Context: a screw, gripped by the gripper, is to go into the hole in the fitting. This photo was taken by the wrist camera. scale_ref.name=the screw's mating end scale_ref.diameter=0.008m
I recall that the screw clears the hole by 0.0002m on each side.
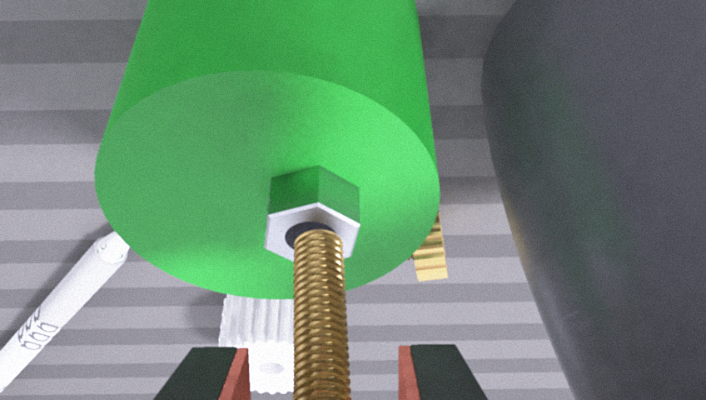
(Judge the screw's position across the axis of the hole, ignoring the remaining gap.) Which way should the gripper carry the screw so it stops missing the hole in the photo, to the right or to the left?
It should carry it to the left.
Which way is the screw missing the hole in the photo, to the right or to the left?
It's missing it to the right.
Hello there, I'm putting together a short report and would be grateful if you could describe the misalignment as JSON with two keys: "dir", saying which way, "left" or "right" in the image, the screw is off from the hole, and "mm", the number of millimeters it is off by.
{"dir": "right", "mm": 1}
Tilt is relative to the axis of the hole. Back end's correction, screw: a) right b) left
b
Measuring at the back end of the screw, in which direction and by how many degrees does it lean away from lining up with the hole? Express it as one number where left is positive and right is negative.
-2.3°
